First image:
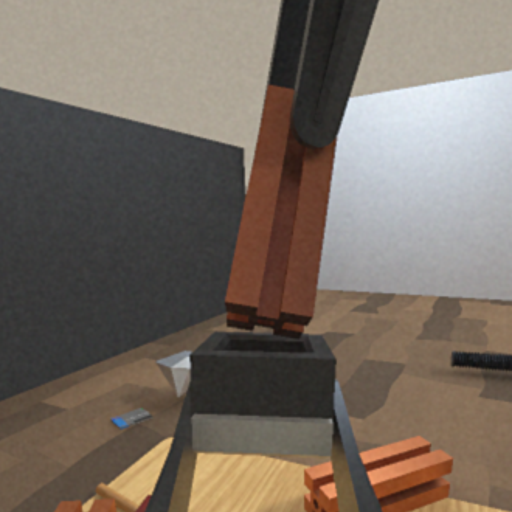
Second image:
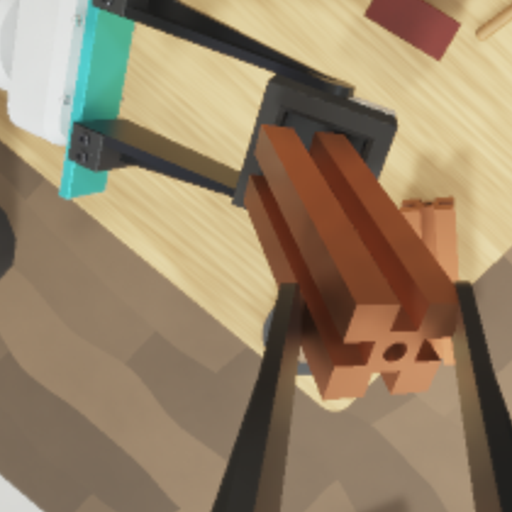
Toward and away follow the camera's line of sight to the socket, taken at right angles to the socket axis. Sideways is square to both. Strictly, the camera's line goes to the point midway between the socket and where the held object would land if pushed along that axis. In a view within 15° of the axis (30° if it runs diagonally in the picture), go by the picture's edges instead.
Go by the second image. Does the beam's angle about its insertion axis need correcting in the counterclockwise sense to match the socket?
No.
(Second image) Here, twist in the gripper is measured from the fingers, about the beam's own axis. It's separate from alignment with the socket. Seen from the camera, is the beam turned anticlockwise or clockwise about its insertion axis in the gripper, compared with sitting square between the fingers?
Clockwise
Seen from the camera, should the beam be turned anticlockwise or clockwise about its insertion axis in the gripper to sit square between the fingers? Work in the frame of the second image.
Anticlockwise
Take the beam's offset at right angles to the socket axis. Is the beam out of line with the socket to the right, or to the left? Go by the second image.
left
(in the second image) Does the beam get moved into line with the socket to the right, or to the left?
right
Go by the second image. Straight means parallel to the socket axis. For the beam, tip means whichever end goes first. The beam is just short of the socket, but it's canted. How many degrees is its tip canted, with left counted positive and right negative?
+26°
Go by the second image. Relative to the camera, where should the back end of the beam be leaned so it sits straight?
Toward the camera
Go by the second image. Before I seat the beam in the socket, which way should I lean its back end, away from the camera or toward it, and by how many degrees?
Toward the camera, by 6 degrees.
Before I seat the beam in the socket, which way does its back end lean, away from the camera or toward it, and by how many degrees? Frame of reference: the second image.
Away from the camera, by 6 degrees.
